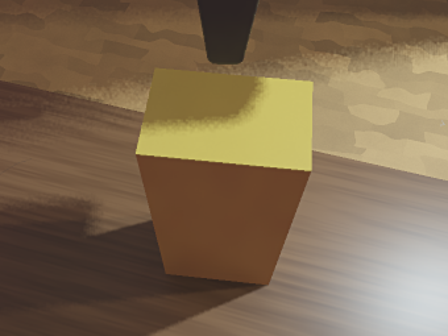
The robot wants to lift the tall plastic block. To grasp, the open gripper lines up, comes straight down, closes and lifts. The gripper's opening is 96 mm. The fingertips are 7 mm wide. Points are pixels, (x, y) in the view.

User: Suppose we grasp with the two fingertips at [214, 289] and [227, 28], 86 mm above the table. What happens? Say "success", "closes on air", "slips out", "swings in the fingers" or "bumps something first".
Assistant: success
